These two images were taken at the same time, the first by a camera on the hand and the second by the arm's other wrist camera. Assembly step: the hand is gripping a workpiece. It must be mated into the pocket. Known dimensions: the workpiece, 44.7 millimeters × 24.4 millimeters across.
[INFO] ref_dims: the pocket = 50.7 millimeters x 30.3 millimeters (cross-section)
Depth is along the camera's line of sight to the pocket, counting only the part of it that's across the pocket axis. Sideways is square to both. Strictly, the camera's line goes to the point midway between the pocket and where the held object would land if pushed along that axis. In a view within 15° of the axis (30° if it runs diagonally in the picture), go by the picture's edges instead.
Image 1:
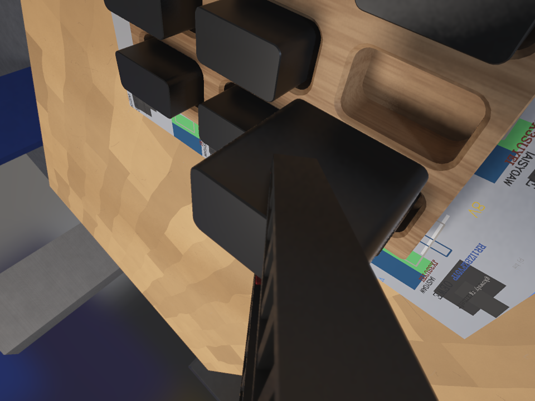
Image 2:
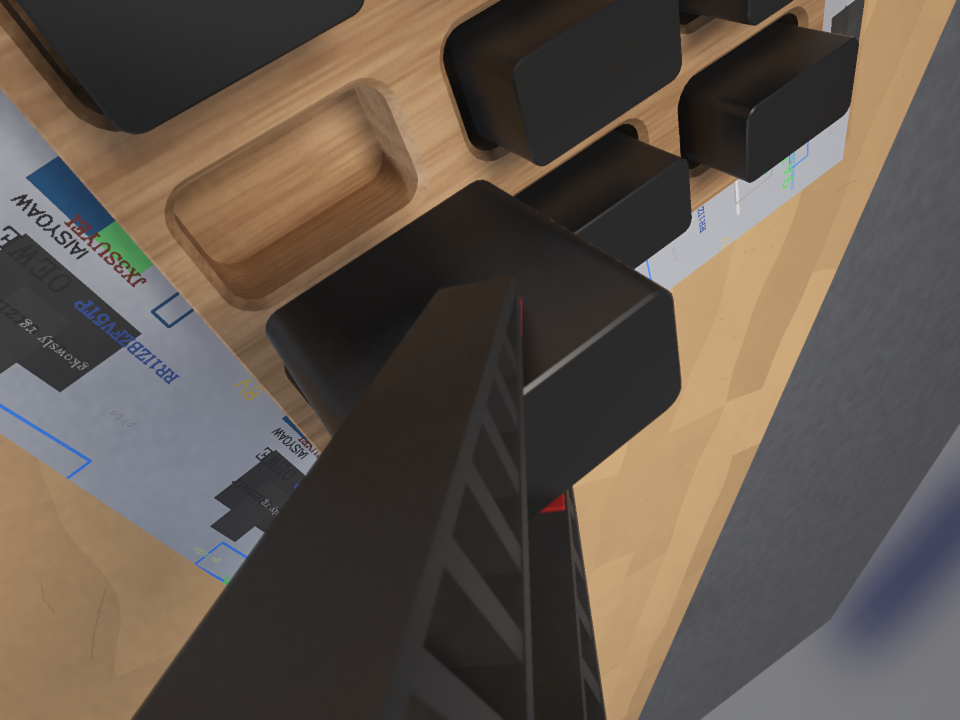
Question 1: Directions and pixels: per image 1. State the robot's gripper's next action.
It's lined up and straight, so push it straight in.
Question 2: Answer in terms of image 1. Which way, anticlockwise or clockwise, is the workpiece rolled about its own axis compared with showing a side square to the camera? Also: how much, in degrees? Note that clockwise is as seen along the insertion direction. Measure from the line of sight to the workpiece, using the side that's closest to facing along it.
19 deg anticlockwise
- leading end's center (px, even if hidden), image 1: (346, 161)
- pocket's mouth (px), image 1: (401, 109)
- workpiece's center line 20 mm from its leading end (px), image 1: (309, 197)
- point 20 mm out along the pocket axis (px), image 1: (377, 132)
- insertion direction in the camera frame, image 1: [0.62, -0.54, 0.56]
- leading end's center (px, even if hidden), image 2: (404, 296)
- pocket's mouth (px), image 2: (310, 200)
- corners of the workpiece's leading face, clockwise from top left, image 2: (259, 322), (485, 174), (519, 276), (328, 410)
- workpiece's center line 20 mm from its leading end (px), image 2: (464, 355)
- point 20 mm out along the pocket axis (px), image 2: (347, 235)
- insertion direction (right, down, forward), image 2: [-0.54, -0.51, 0.67]
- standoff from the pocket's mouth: 43.2 mm
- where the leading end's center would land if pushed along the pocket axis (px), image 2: (314, 208)
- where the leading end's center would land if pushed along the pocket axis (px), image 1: (404, 105)
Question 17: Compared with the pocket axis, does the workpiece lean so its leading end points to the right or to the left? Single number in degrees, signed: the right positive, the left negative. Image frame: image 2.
0
